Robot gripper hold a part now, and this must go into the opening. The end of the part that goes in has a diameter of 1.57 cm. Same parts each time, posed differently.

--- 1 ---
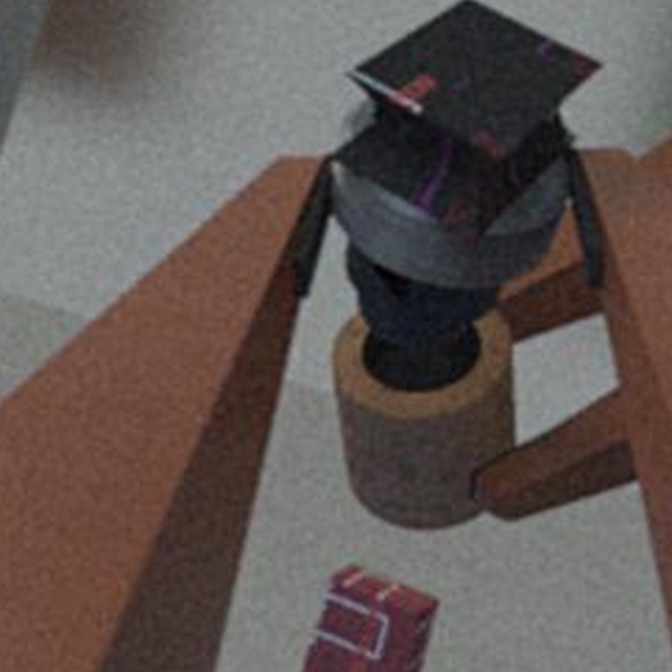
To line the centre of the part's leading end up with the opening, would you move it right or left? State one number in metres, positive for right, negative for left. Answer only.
0.001
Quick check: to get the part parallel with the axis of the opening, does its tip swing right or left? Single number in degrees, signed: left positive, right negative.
-16
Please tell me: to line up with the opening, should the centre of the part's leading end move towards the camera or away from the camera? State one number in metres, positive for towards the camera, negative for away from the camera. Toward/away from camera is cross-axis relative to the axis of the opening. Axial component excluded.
-0.007
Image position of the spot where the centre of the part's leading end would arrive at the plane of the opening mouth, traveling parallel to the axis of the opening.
(419, 381)
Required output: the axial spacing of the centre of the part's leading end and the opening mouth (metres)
0.014 m

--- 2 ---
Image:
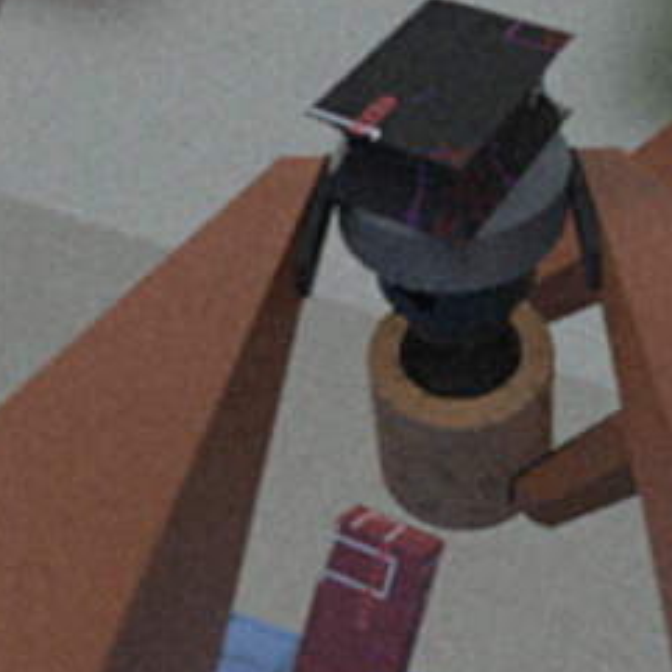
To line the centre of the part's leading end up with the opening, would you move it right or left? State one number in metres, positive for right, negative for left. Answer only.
0.000
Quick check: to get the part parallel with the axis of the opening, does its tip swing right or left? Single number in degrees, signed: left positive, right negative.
0
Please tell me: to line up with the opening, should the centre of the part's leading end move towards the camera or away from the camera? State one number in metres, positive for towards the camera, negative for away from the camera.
0.000
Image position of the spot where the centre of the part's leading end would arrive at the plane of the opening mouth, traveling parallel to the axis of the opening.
(461, 351)
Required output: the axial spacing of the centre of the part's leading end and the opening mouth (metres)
0.009 m

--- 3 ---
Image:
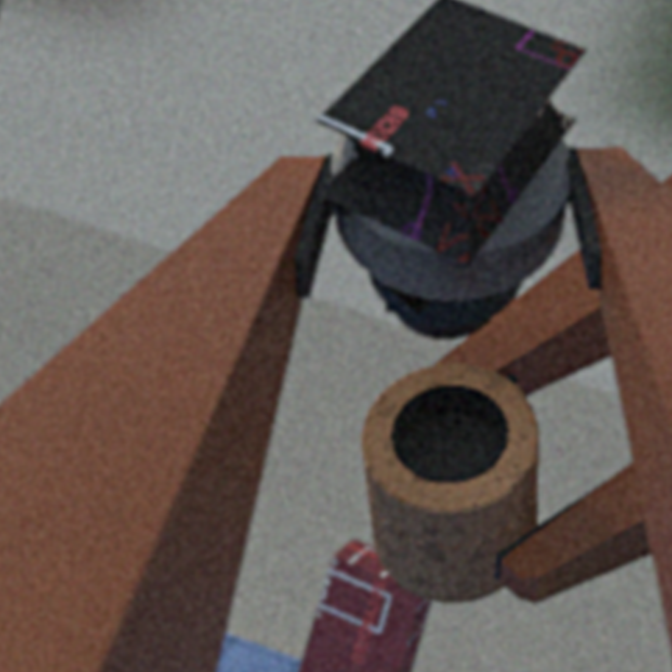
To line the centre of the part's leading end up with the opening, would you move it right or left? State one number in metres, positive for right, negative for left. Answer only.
0.000
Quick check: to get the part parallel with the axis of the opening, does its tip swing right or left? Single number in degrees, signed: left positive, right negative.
-4
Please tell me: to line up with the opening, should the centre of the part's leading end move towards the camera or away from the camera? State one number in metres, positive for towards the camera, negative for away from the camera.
0.003
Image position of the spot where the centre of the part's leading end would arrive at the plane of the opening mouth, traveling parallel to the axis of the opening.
(451, 417)
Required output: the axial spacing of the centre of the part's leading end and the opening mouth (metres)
0.027 m
